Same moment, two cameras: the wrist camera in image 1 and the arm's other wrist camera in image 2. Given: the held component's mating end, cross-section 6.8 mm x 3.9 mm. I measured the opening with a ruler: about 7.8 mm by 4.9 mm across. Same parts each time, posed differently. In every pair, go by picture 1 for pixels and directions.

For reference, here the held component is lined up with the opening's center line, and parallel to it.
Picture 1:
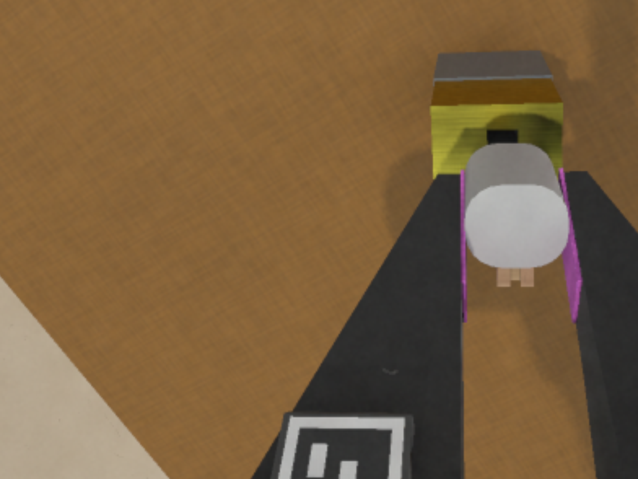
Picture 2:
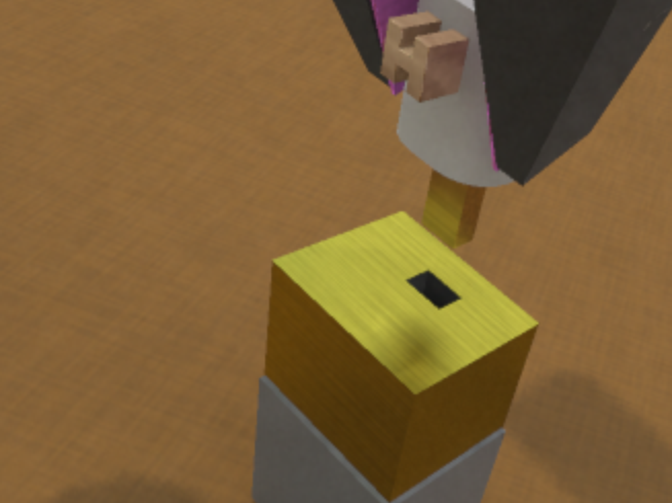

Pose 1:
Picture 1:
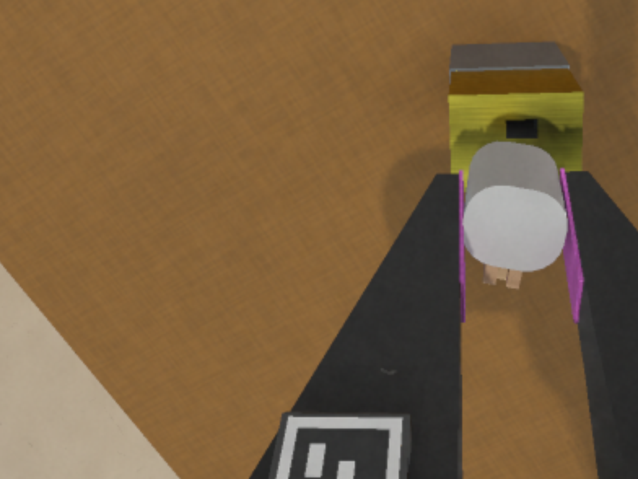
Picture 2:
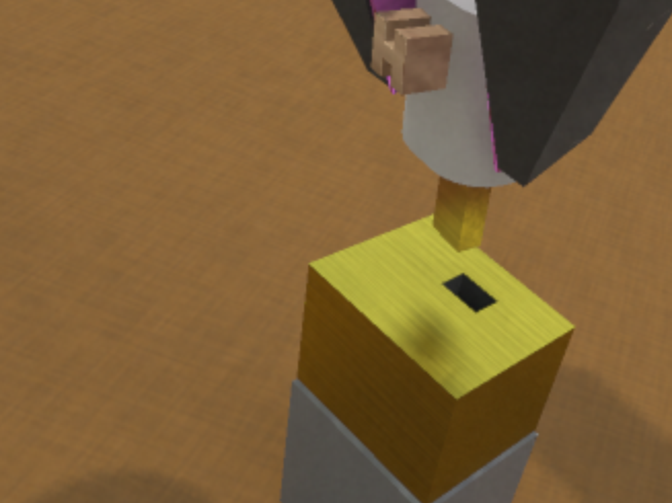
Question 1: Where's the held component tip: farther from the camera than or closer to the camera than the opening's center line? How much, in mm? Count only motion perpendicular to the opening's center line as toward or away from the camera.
1.7 mm farther
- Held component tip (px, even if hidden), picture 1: [511, 152]

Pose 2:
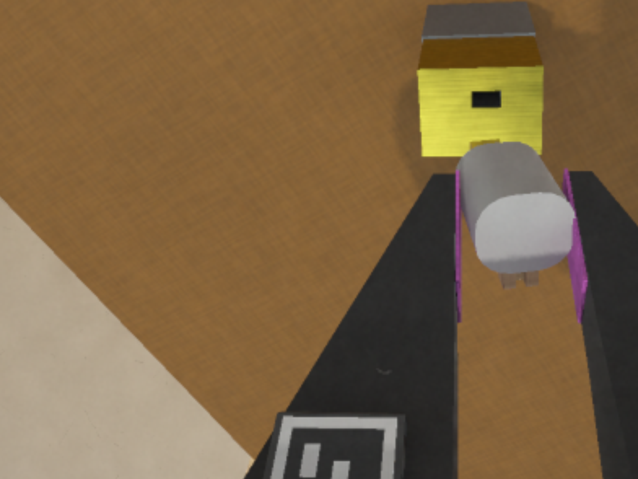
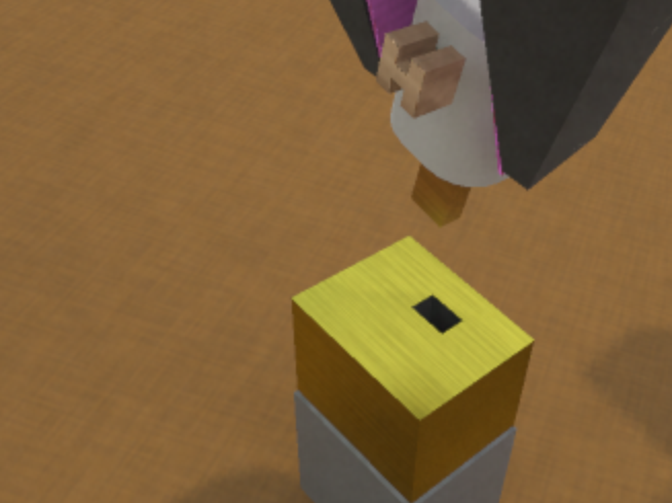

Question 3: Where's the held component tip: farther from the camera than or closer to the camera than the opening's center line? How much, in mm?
1.7 mm farther
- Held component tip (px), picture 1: [484, 147]
